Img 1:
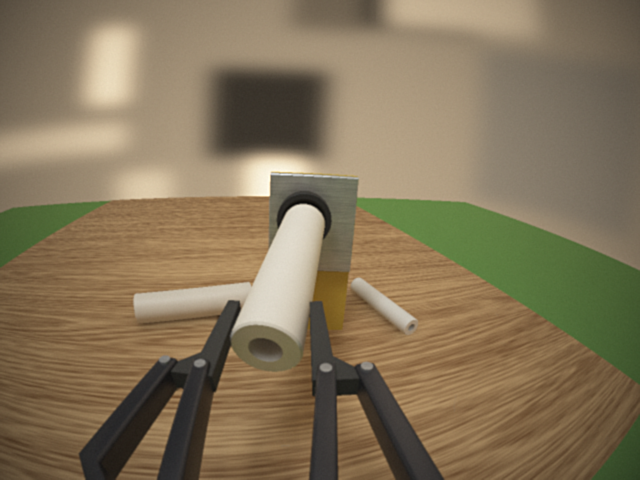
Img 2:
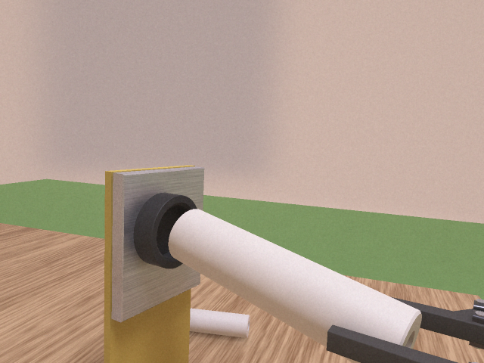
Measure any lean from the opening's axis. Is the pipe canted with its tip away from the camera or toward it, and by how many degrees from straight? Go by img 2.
Tip away from the camera, 3°

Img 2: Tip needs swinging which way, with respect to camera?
Toward the camera.

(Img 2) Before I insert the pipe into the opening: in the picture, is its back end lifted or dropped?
Dropped

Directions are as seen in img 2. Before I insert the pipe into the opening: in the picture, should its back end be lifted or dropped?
Lifted
